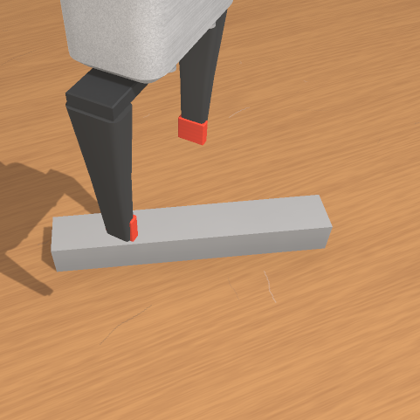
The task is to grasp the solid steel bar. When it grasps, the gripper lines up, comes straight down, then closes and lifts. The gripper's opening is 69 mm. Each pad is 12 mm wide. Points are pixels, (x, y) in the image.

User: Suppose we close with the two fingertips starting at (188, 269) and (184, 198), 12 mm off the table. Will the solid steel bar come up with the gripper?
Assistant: Yes.
